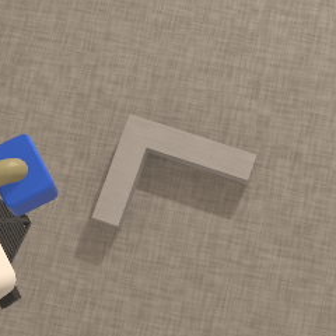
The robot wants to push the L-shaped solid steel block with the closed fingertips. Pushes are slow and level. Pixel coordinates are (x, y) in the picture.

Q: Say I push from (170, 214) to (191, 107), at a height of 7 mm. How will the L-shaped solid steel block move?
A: It slides, and turns counterclockwise by about 20° (seen from above).

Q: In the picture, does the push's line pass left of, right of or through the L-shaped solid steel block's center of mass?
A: Right of it

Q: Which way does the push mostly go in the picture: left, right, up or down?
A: up
